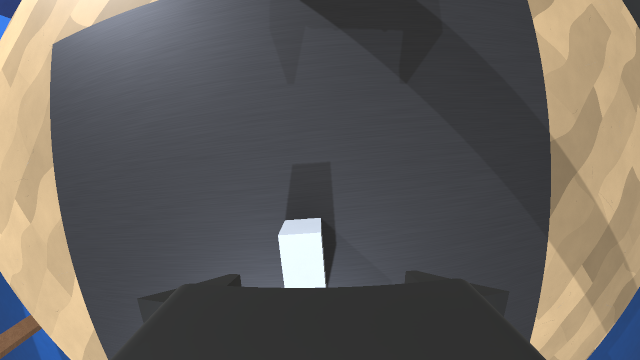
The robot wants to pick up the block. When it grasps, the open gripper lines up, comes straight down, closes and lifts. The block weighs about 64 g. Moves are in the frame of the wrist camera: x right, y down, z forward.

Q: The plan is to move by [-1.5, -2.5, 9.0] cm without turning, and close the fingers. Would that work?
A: Yes

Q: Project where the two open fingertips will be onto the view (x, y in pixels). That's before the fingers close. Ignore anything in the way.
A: [251, 212] and [352, 210]
